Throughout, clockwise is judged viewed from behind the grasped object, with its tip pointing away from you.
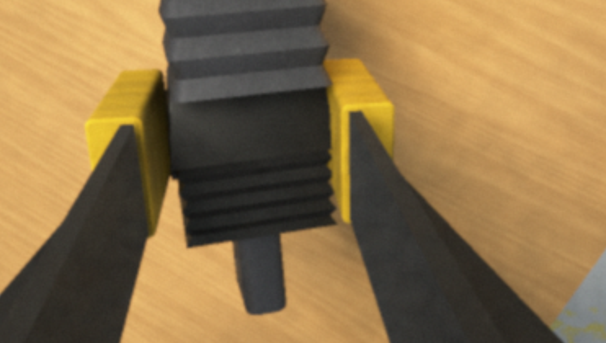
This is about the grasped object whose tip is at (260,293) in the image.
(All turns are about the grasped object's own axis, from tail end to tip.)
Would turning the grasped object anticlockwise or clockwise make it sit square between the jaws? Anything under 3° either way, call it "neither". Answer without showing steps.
Clockwise
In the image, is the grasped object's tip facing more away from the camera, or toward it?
Away
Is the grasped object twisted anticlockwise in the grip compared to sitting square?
Yes
